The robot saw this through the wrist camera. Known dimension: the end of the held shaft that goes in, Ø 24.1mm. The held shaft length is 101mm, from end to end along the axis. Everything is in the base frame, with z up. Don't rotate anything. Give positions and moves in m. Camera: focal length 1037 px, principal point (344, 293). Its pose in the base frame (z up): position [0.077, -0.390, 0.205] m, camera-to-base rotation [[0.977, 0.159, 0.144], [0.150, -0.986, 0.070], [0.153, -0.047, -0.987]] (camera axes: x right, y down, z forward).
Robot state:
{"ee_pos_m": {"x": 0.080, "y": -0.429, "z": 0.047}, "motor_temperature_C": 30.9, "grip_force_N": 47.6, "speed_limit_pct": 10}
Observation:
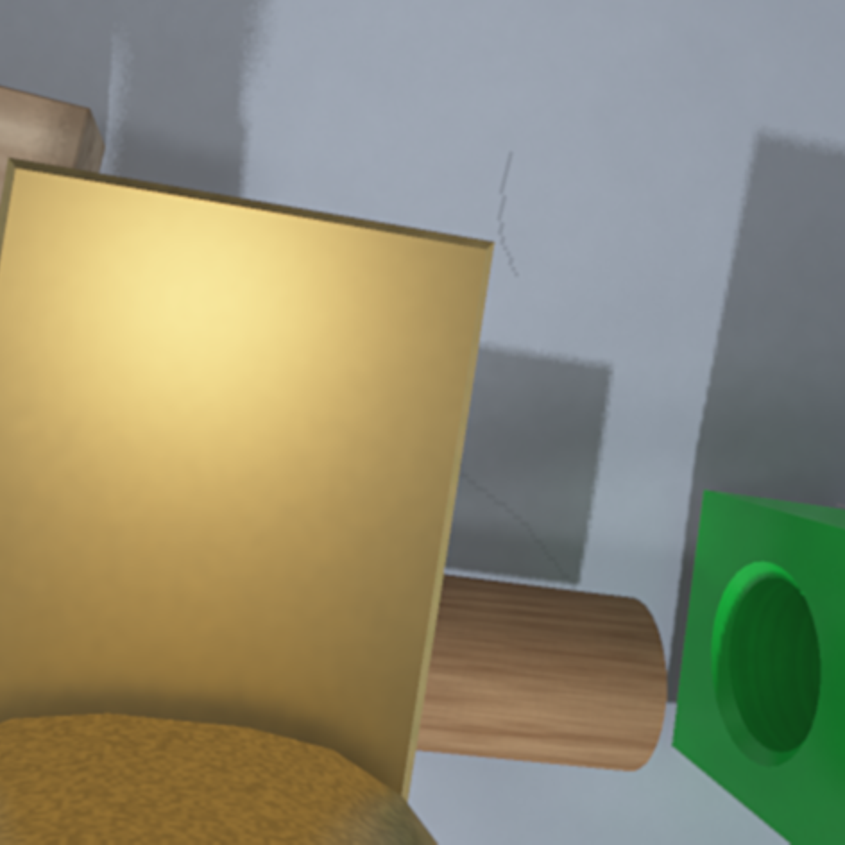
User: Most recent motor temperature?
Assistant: 30.9 C
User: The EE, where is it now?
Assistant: {"x": 0.080, "y": -0.429, "z": 0.047}
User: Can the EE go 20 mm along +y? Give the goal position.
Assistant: {"x": 0.080, "y": -0.409, "z": 0.047}
